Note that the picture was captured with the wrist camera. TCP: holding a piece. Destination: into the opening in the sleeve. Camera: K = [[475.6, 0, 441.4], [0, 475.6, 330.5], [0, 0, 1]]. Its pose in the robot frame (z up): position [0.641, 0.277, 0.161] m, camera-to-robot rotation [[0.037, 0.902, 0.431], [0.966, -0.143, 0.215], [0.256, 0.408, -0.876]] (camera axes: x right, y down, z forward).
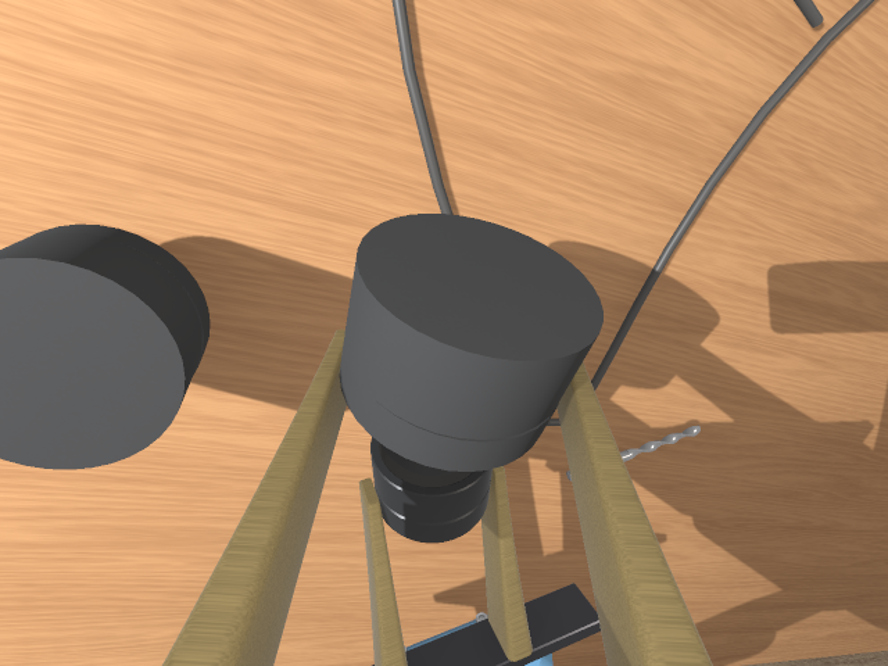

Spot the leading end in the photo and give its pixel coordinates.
x=427, y=432
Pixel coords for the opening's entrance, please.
x=432, y=441
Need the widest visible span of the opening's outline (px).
103
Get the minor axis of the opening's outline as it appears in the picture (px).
81
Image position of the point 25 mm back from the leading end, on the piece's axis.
x=450, y=367
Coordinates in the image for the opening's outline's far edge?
x=432, y=404
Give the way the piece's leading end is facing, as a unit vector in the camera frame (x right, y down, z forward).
[-0.24, 0.75, 0.61]
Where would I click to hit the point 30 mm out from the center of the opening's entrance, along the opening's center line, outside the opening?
x=433, y=361
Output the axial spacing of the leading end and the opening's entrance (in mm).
5.9
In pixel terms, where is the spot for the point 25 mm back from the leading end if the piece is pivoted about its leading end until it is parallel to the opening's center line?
x=427, y=363
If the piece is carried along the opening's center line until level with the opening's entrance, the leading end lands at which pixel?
x=427, y=446
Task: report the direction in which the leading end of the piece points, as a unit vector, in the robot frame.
[0.93, -0.21, -0.29]
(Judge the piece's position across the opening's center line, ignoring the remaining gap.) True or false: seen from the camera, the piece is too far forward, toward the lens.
True
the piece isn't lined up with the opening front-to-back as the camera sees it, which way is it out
forward, toward the camera
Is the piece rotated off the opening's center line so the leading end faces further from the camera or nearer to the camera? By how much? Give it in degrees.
2° further
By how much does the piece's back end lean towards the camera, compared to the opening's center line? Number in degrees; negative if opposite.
2
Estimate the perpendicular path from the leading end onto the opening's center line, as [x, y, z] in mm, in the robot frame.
[-0.3, 1.8, -1.3]
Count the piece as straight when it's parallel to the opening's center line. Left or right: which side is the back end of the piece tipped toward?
Right
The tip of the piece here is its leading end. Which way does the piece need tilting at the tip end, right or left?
Right
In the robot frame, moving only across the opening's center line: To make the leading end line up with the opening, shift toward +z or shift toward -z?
-z
